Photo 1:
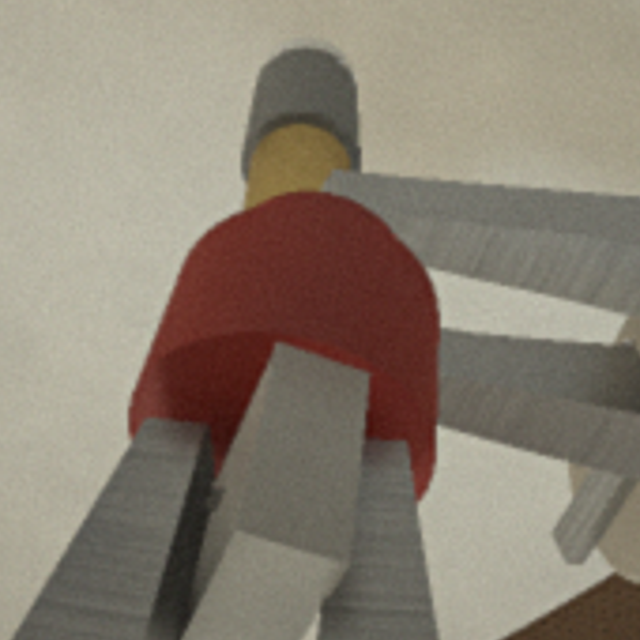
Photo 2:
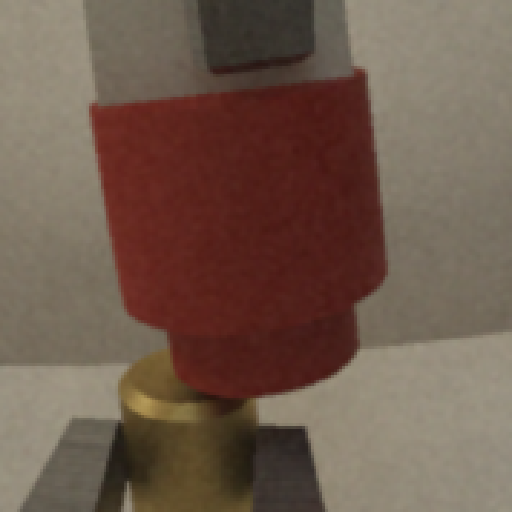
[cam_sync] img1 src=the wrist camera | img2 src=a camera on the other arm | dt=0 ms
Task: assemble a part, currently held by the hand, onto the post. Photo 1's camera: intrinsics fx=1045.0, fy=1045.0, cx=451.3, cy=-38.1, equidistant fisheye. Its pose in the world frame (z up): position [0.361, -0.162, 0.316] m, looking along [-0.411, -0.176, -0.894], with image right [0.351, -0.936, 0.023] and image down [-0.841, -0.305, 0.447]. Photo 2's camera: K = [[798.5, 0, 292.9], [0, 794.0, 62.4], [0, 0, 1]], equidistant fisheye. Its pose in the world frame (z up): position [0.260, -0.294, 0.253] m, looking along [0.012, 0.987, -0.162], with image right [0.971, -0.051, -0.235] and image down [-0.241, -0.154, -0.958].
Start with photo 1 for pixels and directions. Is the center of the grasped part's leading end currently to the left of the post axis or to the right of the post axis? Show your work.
Leading end at (316, 265), post at (291, 312)
Gap along the axis ≈ 4.0 mm
Pushed straight on, it lands at (316, 253)
Its miss has a component of 22.6 px to the right
Scale that way ≈ 5.99 px/mm
Offset = 22.6 / 5.99 = 3.8 mm
So: Right
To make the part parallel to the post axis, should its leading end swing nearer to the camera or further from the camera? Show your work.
Leading end at (316, 265)
50 mm back along its center line: (270, 494)
If it were straight, that would be at (313, 470)
The difference has a component of 28.6 px further from the camera
At about 5.9 px/mm, that's 28.6 / 5.9 = 4.8 mm
Its tail end leans asin(4.8 / 50) = 6° that way, so its leading end points nearer to the camera
So: Further
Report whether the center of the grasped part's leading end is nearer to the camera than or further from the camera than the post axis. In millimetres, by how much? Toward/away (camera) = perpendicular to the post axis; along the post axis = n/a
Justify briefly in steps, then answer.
Photo 1: leading end at (316, 265), post at (291, 312)
Photo 2: leading end at (265, 353), post at (186, 373)
Let g be the gap along the axis, d the offset away from photo 1's camera, and s the offset to the right in photo 1
s ≈ 3.8 mm
In photo 1 it looks -7.9 mm out along the axis: 0.54 g + 0.84 d - 0.02 s = -7.9
In photo 2 it looks 2.4 mm out along the axis: 0.86 g - 0.08 d - 0.51 s = 2.4
Solving: g = 3.9 mm, d = -11.8 mm
So: Nearer, 11.8 mm
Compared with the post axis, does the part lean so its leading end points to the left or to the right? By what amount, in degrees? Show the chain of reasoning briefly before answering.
Leading end at (316, 265)
50 mm back along its center line: (270, 494)
If it were straight, that would be at (313, 470)
The difference has a component of 42.1 px to the left
At about 8.27 px/mm, that's 42.1 / 8.27 = 5.1 mm
Its tail end leans asin(5.1 / 50) = 6° that way, so its leading end points to the right
So: Right, 6°
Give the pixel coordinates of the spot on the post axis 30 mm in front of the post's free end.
(285, 421)
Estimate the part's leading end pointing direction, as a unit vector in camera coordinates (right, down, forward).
[0.01, -0.32, 0.95]
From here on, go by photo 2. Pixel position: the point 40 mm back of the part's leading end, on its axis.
(229, 101)
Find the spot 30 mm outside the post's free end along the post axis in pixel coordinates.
(177, 196)
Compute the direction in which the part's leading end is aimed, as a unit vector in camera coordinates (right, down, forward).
[0.12, 0.99, 0.09]
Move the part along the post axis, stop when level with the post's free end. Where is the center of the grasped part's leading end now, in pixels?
(266, 375)
